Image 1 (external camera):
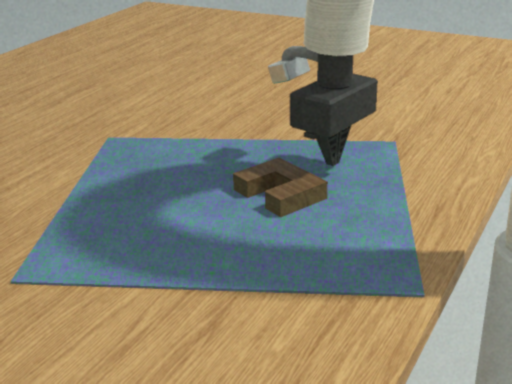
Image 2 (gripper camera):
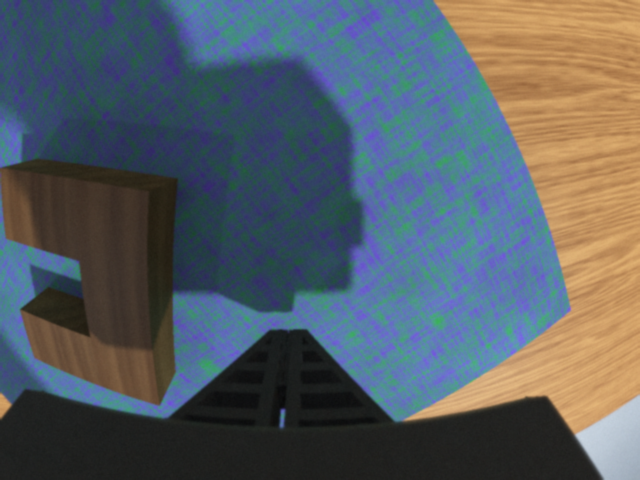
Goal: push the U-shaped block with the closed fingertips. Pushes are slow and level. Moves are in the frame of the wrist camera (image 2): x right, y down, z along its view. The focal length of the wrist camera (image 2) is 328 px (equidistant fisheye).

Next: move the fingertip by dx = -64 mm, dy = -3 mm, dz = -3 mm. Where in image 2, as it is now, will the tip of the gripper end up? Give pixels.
(123, 323)

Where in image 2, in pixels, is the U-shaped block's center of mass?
(93, 286)

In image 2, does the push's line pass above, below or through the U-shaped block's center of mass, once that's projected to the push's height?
Below it

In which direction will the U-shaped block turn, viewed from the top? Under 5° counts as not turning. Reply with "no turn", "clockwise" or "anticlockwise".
clockwise

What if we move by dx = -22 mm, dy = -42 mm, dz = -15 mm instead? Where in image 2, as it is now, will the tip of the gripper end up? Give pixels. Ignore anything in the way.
(209, 213)
